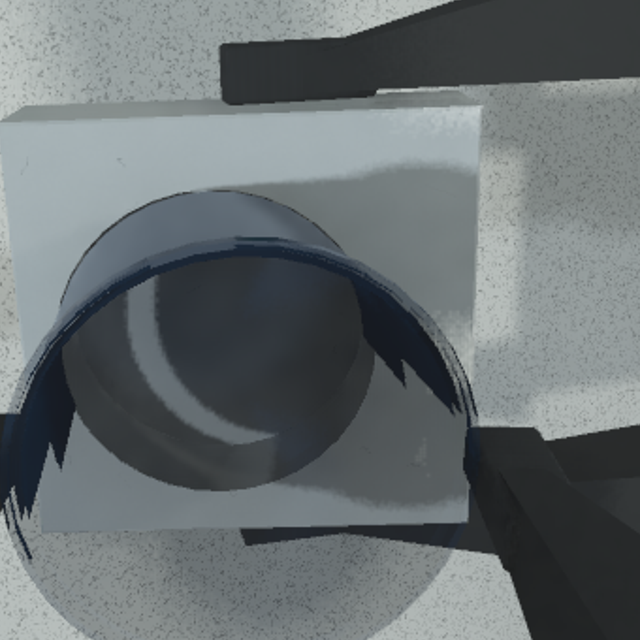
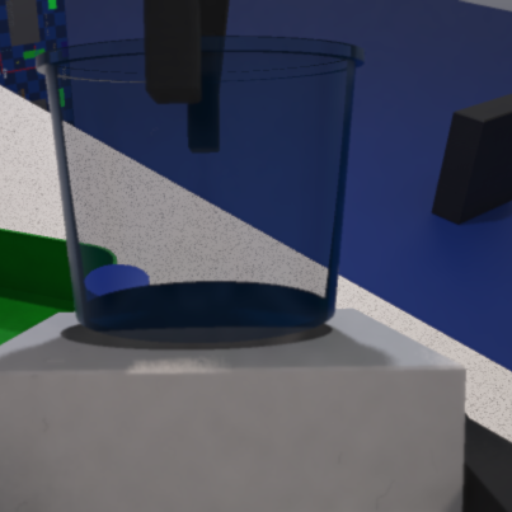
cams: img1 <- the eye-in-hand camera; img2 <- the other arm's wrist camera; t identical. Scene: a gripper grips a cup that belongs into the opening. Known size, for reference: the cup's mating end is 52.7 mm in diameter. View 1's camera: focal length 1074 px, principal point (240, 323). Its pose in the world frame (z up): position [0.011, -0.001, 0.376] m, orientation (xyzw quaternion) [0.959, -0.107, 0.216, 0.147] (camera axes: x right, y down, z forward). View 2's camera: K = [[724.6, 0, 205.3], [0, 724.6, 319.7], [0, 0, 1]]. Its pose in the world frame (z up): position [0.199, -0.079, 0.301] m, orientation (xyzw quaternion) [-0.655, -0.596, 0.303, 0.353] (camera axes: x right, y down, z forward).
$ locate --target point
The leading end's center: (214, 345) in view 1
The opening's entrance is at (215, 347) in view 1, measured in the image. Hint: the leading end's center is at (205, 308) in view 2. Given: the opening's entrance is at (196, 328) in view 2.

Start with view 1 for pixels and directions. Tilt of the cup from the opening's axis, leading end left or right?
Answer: left
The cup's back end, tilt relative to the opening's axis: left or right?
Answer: right
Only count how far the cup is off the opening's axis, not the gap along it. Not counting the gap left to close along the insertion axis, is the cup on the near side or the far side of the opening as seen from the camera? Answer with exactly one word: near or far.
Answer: near
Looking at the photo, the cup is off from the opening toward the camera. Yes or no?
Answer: Yes
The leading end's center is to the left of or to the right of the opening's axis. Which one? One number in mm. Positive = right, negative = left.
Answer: 0
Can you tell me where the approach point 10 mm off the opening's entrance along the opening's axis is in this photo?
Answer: (213, 368)
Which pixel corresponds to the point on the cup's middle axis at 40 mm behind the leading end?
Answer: (238, 446)
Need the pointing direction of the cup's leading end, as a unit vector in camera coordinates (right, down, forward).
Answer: [-0.10, -0.32, 0.94]
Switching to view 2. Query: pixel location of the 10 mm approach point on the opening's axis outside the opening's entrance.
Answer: (195, 279)
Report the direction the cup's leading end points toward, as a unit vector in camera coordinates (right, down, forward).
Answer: [0.02, 0.97, 0.24]
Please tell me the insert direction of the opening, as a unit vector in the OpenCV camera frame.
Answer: [0.01, 0.99, 0.12]
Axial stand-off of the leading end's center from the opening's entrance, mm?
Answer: 4 mm
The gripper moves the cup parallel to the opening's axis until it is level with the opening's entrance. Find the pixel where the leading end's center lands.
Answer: (205, 328)
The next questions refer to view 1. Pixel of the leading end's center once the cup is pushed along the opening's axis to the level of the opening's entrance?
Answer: (214, 337)
